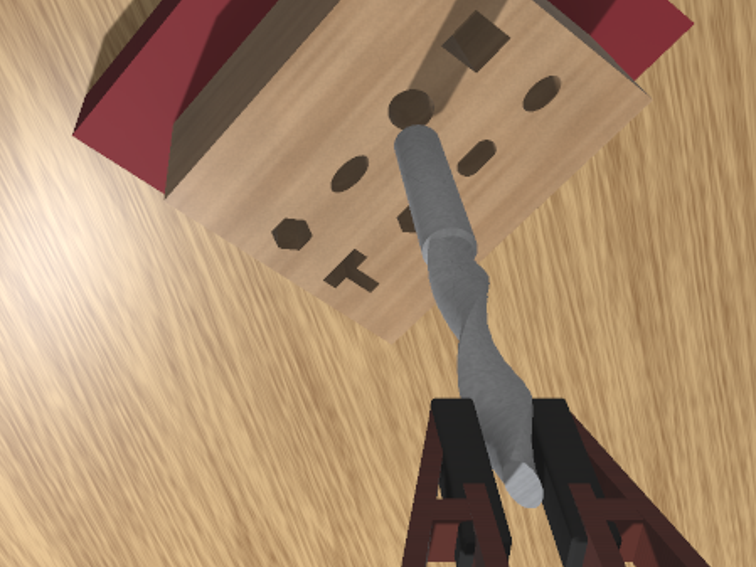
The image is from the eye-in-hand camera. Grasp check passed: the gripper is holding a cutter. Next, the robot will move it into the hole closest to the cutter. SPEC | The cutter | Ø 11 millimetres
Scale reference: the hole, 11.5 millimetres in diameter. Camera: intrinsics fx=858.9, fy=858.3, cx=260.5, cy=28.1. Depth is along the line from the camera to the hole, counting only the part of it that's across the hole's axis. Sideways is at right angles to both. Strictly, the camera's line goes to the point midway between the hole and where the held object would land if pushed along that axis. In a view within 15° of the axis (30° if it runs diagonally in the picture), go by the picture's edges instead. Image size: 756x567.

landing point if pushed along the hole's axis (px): (409, 126)
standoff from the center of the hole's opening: 7.7 mm
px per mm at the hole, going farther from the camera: 3.5
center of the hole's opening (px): (411, 110)

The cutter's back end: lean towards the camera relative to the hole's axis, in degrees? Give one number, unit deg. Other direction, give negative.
-1

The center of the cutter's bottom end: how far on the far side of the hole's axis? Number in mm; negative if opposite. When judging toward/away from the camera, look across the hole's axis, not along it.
+4.2
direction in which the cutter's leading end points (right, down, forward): [0.00, -0.41, 0.91]
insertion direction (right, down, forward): [-0.03, -0.39, 0.92]
